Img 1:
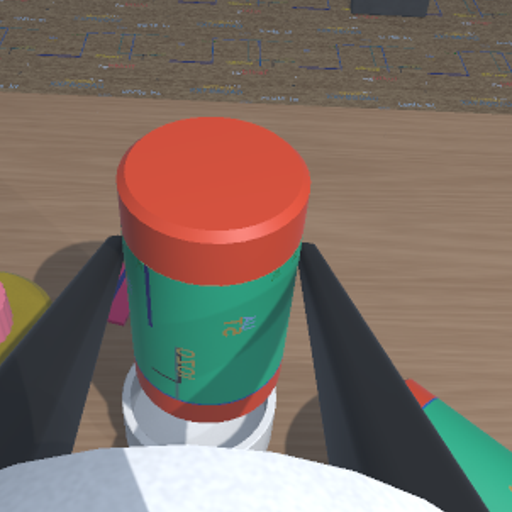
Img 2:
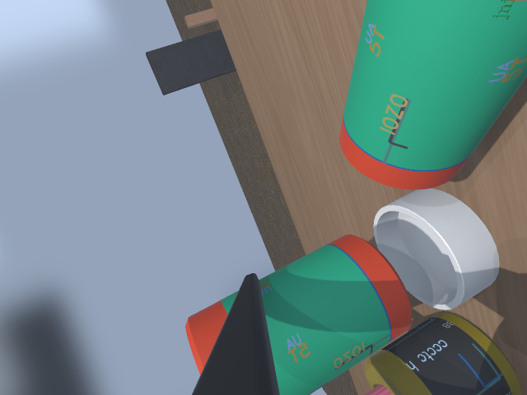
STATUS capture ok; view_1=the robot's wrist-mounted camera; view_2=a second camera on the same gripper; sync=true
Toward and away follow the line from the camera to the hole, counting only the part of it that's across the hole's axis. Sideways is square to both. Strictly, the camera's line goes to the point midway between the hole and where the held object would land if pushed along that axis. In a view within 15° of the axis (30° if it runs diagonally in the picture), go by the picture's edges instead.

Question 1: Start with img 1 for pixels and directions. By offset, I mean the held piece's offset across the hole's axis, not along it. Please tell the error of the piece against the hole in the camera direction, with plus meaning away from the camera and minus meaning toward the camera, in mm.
-5 mm
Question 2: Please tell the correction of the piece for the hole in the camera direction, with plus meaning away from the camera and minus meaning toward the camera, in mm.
+5 mm
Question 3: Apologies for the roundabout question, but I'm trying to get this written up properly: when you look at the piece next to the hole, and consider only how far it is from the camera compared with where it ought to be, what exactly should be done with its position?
Move it farther from the camera
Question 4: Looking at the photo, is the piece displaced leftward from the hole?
No
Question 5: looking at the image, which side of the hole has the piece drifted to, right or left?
right
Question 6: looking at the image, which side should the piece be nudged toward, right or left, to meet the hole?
left
